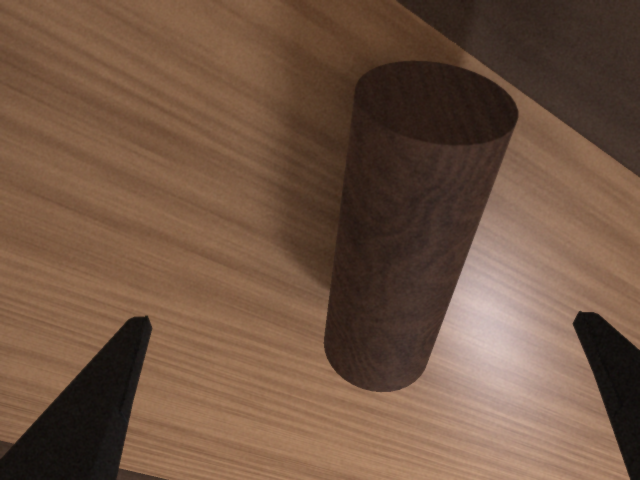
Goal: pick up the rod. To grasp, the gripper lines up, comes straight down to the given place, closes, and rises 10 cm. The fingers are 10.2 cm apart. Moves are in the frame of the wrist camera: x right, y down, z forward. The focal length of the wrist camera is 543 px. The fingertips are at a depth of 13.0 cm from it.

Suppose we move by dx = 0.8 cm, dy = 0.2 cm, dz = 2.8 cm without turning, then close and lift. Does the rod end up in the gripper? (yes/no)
yes
